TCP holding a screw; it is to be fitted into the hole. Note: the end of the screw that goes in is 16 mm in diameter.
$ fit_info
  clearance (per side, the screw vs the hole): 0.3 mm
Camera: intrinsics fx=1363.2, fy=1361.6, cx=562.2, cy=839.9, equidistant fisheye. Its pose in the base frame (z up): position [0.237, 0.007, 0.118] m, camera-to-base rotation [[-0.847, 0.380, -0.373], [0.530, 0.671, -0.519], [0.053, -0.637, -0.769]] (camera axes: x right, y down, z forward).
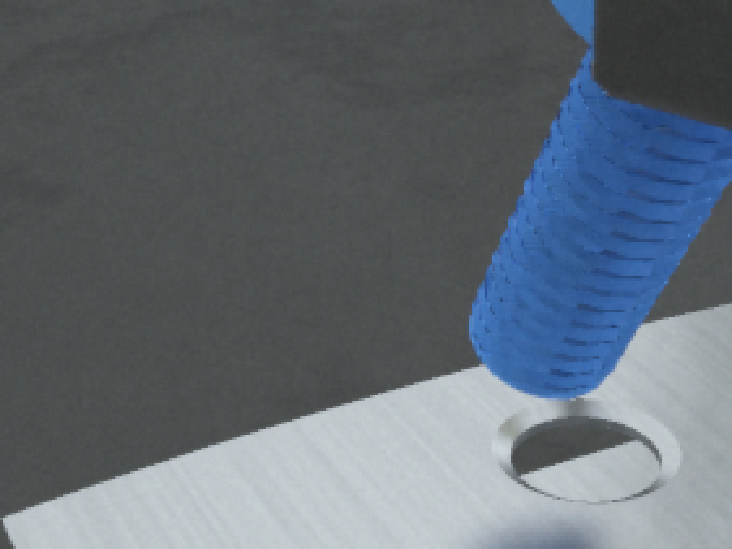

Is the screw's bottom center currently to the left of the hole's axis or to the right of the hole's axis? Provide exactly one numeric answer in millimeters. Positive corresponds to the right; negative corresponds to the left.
-5.5

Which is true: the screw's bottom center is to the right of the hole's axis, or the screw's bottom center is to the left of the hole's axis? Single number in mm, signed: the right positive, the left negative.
-5.5

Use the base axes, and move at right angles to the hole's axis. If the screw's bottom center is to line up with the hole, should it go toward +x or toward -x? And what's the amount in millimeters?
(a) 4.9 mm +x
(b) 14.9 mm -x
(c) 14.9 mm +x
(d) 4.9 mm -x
d

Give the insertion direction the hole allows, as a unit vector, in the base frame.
[0.00, 0.00, -1.00]

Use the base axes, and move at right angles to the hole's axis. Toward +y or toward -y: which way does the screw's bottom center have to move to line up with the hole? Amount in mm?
2.5 mm +y

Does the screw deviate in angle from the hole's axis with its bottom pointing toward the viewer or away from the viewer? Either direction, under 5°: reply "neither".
Away

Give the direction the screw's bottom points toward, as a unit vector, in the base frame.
[0.03, -0.45, -0.89]

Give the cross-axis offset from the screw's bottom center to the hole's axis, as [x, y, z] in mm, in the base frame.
[-4.9, 2.5, 0.0]

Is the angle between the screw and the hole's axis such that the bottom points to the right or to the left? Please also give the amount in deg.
16° left

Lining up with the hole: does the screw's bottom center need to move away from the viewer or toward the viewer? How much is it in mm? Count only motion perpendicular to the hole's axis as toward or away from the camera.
0.7 mm away

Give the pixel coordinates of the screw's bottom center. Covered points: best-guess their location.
(541, 340)

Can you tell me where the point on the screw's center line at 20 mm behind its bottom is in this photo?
(606, 214)

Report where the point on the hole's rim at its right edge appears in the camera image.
(663, 453)

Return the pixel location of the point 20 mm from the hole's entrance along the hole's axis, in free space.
(599, 285)

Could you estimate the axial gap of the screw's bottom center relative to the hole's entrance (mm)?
13.5

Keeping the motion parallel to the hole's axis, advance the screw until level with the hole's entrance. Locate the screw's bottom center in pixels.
(535, 448)

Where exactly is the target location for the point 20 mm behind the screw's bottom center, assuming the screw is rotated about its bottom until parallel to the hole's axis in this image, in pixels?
(550, 161)
